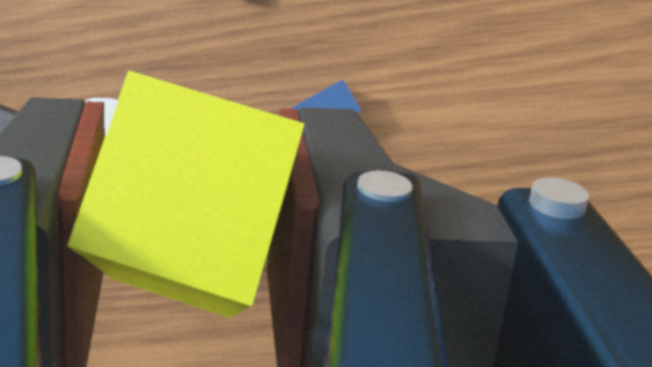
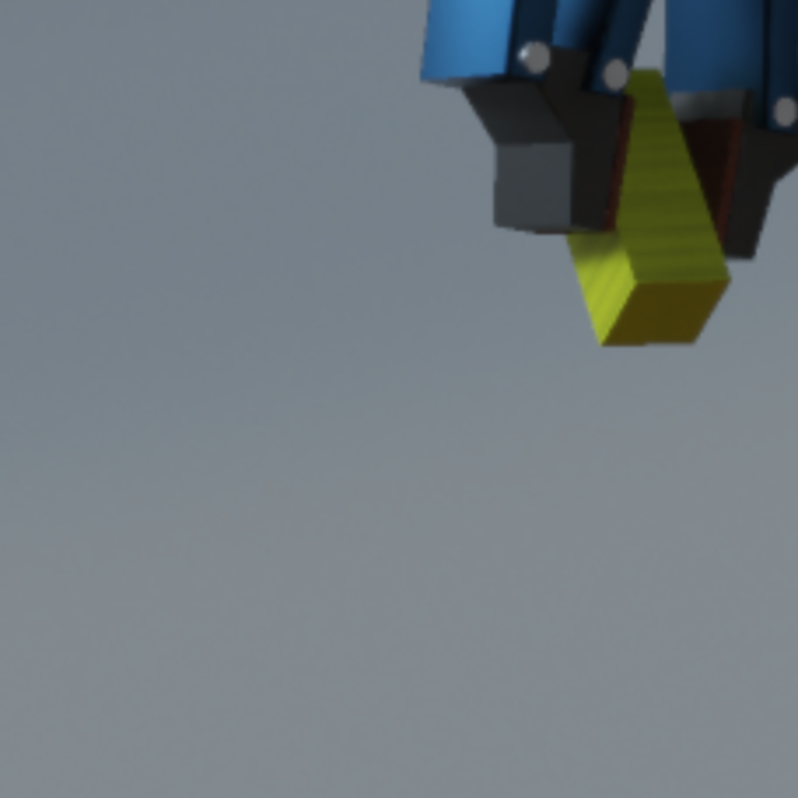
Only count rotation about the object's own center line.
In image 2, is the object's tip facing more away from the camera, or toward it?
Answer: toward

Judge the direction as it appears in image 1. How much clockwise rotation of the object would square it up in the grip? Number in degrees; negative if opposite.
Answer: -15

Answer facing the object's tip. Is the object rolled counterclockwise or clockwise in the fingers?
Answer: counterclockwise
